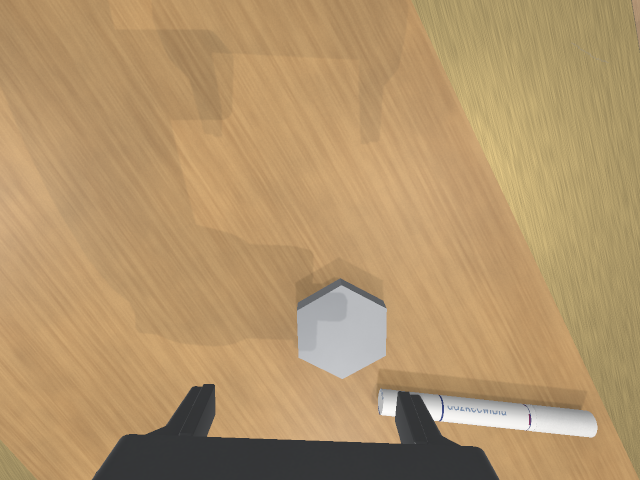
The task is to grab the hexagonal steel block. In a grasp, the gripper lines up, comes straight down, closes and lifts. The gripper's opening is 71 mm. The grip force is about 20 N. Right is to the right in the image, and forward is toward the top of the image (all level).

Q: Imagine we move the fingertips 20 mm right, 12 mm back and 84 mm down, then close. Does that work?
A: Yes

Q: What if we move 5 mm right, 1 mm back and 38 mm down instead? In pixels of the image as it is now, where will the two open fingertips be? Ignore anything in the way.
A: (247, 351) and (391, 357)

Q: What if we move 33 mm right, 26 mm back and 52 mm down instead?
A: (304, 380) and (434, 384)

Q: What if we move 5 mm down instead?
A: (218, 391) and (393, 398)

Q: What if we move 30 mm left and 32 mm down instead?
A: (170, 355) and (319, 361)

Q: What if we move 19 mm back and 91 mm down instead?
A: (255, 333) and (366, 338)

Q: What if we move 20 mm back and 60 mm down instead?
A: (246, 361) and (373, 366)

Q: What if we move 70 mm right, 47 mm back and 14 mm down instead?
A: (382, 470) and (536, 475)
